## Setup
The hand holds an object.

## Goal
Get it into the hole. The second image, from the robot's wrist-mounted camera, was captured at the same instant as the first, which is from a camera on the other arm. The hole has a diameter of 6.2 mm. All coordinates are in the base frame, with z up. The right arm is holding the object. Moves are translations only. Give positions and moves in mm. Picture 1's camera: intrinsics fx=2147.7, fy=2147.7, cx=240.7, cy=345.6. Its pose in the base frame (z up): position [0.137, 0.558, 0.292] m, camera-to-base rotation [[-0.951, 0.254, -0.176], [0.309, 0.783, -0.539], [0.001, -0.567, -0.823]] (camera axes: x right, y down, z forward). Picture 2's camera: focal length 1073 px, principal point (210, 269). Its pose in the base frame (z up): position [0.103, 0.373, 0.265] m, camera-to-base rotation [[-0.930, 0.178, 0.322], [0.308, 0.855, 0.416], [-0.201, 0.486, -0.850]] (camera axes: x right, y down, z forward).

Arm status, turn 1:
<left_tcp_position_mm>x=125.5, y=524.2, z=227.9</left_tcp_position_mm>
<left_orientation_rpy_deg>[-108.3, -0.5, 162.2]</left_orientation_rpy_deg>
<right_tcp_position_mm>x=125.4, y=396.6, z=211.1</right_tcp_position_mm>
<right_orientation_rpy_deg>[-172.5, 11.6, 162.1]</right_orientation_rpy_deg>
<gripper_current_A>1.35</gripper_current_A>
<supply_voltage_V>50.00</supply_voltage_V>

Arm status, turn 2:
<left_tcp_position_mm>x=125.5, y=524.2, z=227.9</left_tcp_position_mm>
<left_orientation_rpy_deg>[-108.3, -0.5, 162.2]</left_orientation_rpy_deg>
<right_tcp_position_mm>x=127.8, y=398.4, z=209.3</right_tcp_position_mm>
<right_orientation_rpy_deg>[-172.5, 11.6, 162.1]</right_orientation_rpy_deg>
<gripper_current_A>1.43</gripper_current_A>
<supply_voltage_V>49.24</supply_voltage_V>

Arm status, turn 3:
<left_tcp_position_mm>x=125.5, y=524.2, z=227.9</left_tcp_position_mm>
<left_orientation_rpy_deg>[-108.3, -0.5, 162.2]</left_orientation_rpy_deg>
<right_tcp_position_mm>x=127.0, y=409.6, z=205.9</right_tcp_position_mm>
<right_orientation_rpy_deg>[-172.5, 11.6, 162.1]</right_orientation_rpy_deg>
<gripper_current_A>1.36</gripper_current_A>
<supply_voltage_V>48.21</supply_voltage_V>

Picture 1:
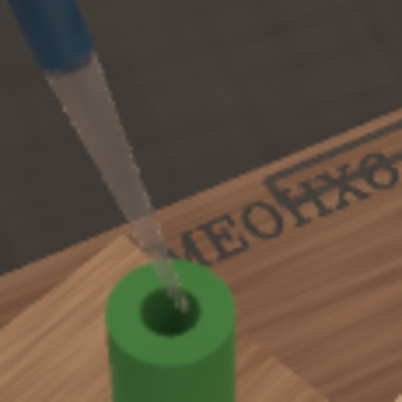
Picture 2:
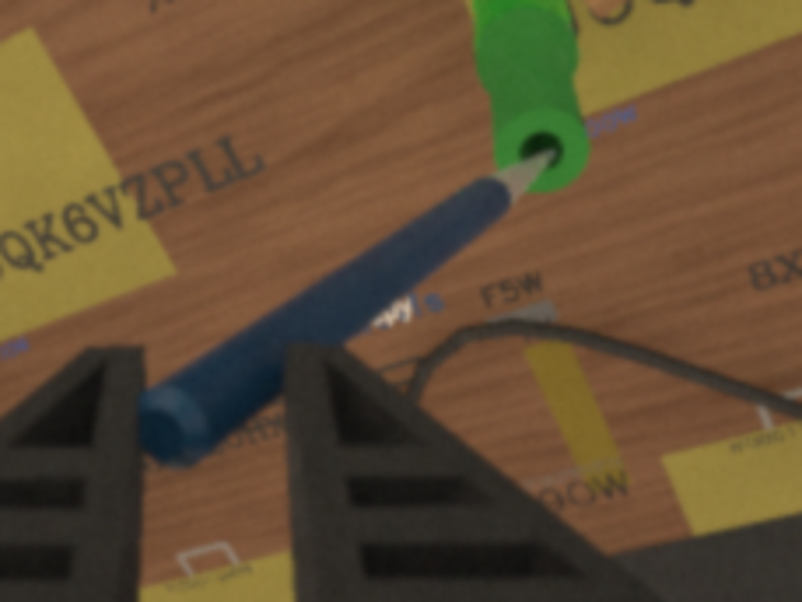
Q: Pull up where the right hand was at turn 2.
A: x=127.8, y=398.4, z=209.3

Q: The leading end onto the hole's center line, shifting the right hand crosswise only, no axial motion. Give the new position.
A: x=128.3, y=409.1, z=205.9

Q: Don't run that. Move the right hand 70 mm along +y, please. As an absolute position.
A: x=127.0, y=479.6, z=205.9
